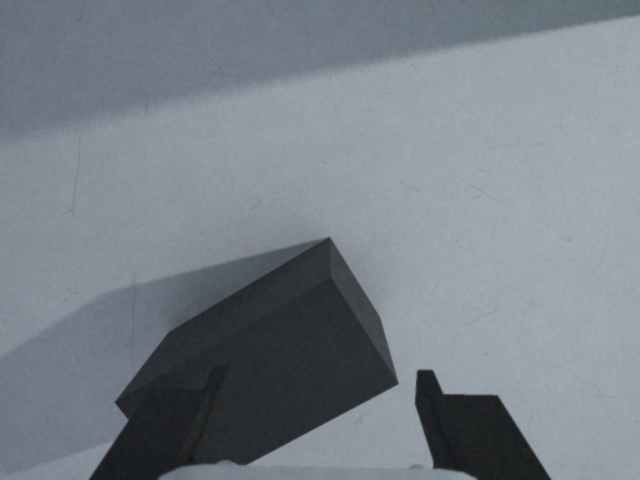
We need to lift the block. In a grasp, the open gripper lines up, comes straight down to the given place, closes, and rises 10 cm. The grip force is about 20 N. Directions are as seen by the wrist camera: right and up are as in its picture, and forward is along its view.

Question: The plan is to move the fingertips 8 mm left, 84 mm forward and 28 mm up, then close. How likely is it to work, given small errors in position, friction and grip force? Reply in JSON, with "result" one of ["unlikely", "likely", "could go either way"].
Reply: {"result": "unlikely"}
